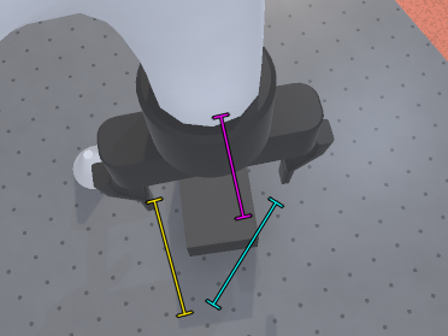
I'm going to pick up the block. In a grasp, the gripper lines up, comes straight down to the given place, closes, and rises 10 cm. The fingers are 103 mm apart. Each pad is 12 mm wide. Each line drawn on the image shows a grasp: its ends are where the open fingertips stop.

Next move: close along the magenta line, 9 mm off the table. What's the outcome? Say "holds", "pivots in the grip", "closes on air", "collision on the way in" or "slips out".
collision on the way in
